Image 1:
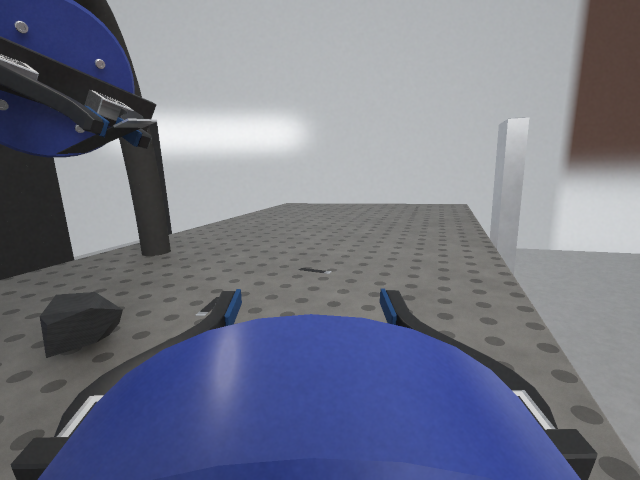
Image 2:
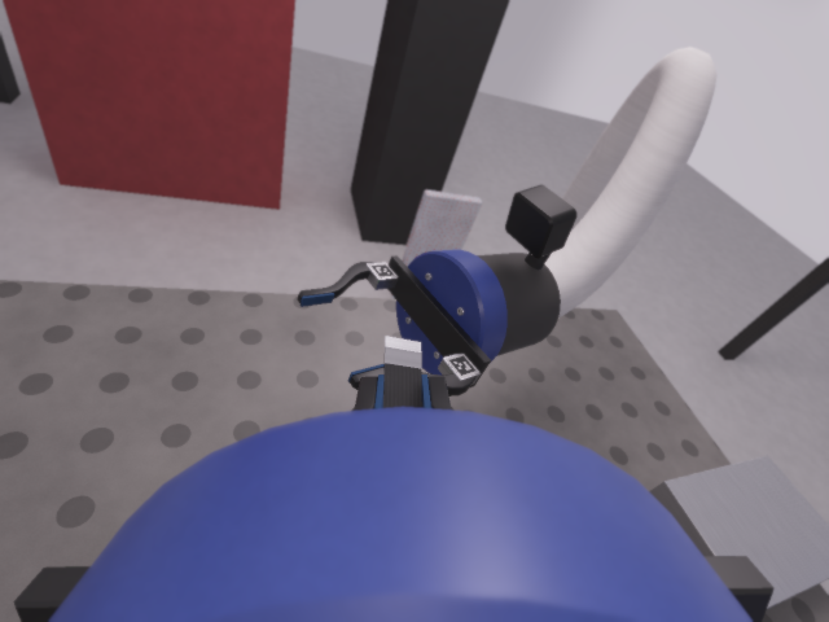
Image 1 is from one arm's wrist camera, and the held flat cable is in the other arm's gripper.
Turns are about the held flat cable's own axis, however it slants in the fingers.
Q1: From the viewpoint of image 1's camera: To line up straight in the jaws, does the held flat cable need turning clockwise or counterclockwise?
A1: Clockwise

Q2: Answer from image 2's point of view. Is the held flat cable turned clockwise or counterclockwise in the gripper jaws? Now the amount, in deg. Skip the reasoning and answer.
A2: Clockwise, 19°

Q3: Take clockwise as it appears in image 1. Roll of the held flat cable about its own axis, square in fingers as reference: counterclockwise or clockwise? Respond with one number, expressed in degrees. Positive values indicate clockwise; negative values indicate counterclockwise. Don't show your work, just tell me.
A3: -19
